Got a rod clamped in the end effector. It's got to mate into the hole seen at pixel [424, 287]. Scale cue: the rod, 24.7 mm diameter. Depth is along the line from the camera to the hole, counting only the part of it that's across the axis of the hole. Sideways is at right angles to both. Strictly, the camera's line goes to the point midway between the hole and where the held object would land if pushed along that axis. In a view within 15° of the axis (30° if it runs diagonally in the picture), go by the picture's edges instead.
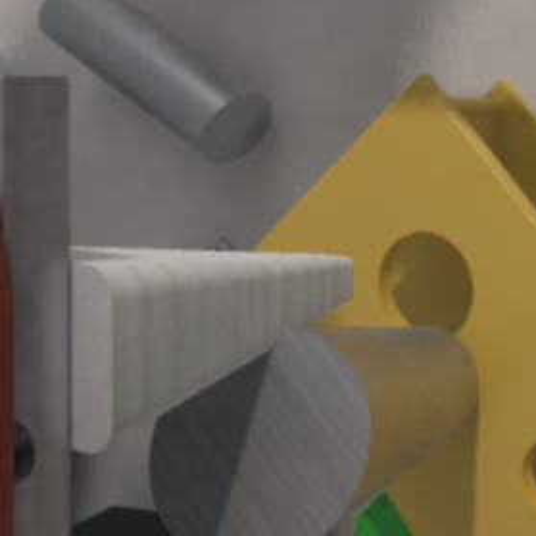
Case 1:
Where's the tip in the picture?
(420, 386)
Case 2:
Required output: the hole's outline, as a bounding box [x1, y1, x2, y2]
[378, 231, 473, 344]
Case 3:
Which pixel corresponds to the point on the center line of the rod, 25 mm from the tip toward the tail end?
(390, 397)
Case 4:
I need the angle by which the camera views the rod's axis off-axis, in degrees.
13
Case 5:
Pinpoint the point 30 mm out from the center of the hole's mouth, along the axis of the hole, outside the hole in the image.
(333, 324)
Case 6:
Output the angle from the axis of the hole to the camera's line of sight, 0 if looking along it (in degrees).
36
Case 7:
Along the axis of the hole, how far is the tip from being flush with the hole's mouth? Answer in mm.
7 mm
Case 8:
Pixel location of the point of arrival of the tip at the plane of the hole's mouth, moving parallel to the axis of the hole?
(438, 375)
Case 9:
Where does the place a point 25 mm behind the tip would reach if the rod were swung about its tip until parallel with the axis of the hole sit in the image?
(342, 434)
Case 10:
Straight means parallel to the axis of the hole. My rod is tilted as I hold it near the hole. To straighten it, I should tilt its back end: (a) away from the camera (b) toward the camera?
a
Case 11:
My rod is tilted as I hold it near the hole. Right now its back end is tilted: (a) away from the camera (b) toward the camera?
b
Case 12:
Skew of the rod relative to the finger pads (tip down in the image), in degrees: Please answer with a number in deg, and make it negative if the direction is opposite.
18
